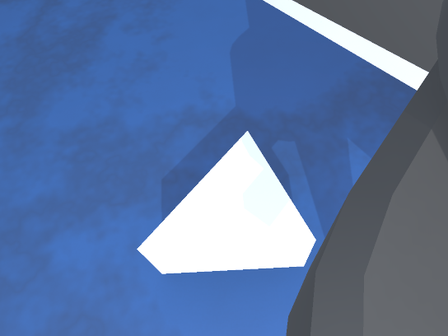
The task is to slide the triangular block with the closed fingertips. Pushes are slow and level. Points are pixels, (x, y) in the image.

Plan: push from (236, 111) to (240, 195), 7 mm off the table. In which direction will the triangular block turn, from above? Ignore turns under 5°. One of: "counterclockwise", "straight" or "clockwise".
clockwise
